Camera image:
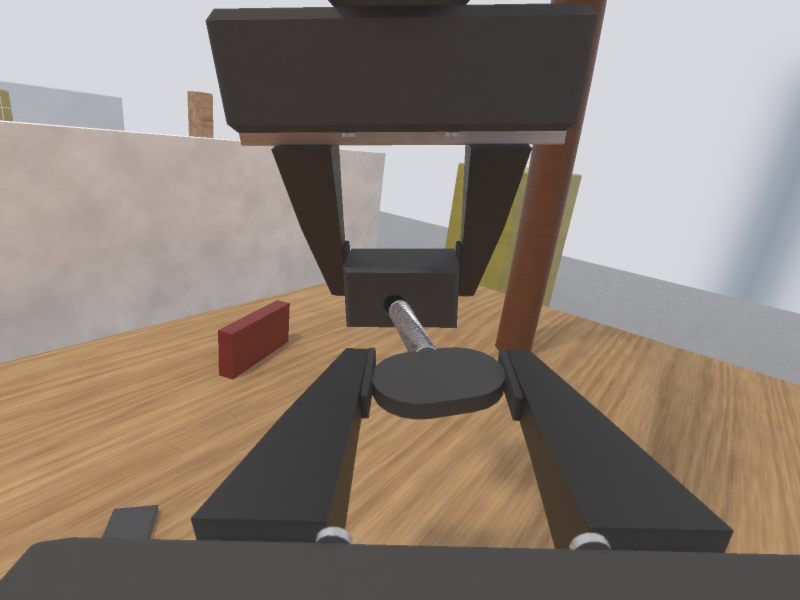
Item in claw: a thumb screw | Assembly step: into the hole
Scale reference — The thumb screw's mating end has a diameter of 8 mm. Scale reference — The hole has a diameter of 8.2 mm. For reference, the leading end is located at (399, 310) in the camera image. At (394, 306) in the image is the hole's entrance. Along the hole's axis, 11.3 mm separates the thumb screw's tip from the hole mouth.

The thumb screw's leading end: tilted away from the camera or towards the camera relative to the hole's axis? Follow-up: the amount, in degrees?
away, 2°

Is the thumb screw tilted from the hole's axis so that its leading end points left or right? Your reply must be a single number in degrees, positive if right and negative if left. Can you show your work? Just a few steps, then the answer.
Leading end at (399, 310)
50 mm back along its center line: (442, 388)
If it were straight, that would be at (392, 392)
The difference has a component of 50.0 px right
At about 3.93 px/mm, that's 50.0 / 3.93 = 12.7 mm
Its tail end leans asin(12.7 / 50) = 15° that way, so its leading end points left
Answer: -15

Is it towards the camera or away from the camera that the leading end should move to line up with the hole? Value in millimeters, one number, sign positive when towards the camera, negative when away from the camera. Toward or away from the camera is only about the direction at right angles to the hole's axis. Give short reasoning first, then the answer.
Leading end at (399, 310), hole at (394, 306)
Gap along the axis ≈ 11.3 mm
Pushed straight in, it lands at (400, 297)
Its miss has a component of 8.9 px towards the camera
Scale that way ≈ 2.4 px/mm
Offset = 8.9 / 2.4 = 3.7 mm
Answer: -3.7

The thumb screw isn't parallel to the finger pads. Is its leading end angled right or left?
left
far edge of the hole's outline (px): (393, 315)
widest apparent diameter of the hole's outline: 21 px
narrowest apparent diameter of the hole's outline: 19 px
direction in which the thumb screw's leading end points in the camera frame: [-0.22, -0.38, 0.90]
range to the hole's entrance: 17.0 cm
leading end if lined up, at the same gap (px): (393, 318)
